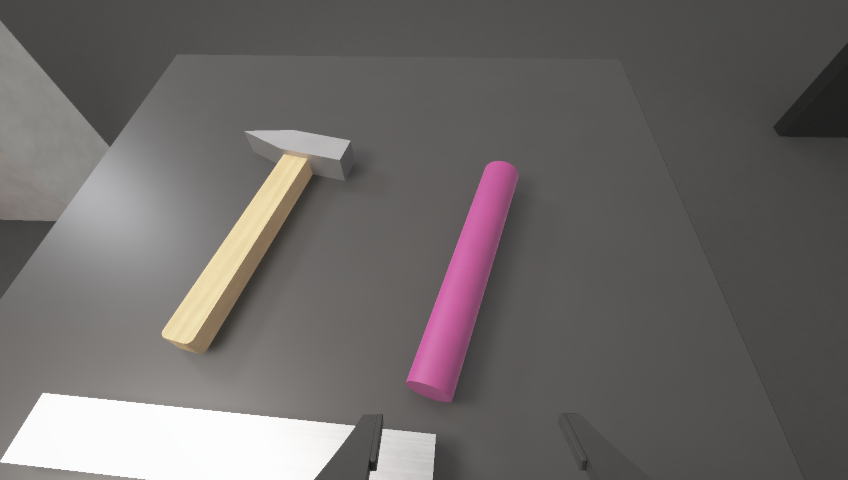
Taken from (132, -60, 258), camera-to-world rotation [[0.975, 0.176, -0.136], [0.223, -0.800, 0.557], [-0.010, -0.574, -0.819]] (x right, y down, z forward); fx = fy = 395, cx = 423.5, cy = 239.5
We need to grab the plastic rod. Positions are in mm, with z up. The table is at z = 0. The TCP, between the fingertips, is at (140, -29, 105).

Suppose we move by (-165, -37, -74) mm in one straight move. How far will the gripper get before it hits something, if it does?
All the way

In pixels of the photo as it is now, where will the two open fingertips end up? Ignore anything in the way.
(71, 446) and (192, 445)

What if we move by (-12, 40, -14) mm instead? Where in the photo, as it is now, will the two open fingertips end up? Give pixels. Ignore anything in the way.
(384, 325) and (525, 324)

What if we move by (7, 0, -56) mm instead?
(408, 446) and (541, 445)
